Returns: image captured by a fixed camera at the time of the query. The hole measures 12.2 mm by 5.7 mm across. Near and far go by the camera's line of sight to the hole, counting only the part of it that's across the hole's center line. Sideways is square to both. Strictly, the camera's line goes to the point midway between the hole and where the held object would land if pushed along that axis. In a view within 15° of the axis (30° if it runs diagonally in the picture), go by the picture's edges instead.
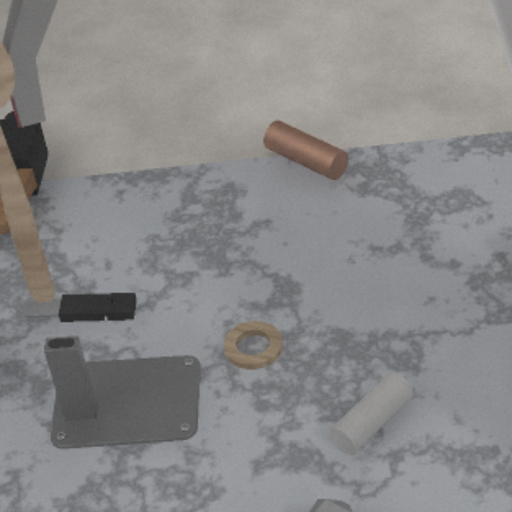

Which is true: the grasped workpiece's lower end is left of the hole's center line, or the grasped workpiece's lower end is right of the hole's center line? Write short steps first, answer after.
Bottom at x=45, y=300, hole at x=61, y=343
Gap along the axis ≈ 28.6 mm
Pushed straight in, it lands at x=57, y=344
Its miss has a component of 3.6 px left
Scale that way ≈ 2.31 px/mm
Offset = 3.6 / 2.31 = 1.6 mm
Final answer: left

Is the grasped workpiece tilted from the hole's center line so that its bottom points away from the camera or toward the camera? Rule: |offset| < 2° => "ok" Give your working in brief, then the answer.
Bottom at x=45, y=300
50 mm back along its center line: x=19, y=217
If it were straight, that would be at x=20, y=216
The difference has a component of 0.3 px toward the camera
At about 1.6 px/mm, that's 0.3 / 1.6 = 0.2 mm
Its top leans asin(0.2 / 50) = 0° that way
Final answer: ok
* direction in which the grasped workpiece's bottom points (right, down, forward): [0.00, 0.70, 0.72]
